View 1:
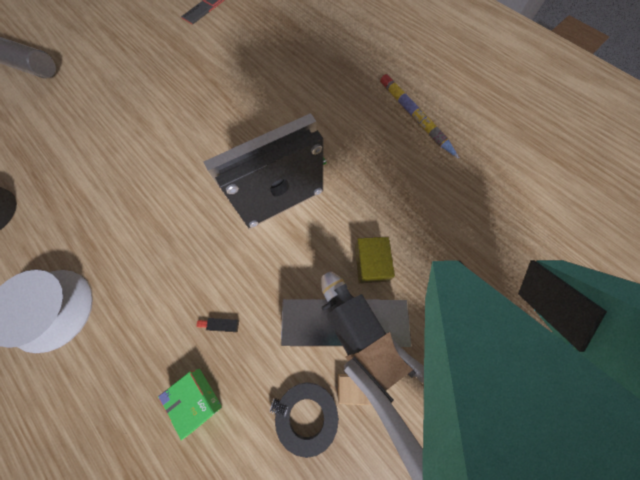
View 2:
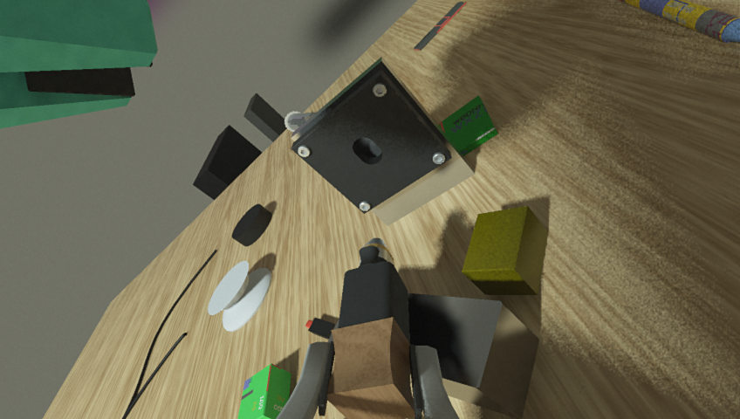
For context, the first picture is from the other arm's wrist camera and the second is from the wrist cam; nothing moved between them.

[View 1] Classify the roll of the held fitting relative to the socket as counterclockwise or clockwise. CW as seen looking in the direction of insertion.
clockwise
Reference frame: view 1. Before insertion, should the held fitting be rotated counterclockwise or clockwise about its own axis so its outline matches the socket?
counterclockwise
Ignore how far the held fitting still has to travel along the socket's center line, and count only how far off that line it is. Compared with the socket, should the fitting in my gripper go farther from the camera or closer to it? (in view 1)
It should go closer to the camera.
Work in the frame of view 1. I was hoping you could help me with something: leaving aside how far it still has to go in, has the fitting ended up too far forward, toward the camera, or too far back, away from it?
back
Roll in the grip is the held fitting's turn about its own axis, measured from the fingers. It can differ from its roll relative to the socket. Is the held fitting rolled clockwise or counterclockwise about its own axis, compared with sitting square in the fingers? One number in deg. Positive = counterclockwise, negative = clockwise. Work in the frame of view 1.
24
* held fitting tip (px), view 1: (326, 275)
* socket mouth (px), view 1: (279, 188)
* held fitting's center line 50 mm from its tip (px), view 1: (367, 346)
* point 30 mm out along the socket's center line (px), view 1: (300, 223)
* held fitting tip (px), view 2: (377, 245)
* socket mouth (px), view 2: (367, 151)
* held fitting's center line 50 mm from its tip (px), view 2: (374, 344)
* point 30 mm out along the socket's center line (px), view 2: (365, 182)
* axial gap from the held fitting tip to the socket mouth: 66 mm
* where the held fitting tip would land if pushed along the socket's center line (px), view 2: (380, 165)
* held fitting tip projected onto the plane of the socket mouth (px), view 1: (281, 196)
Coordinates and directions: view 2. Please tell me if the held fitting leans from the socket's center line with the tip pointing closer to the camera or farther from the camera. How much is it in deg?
farther, 1°
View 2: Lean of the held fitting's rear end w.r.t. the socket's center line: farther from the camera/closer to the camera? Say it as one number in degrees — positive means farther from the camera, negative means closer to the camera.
-1
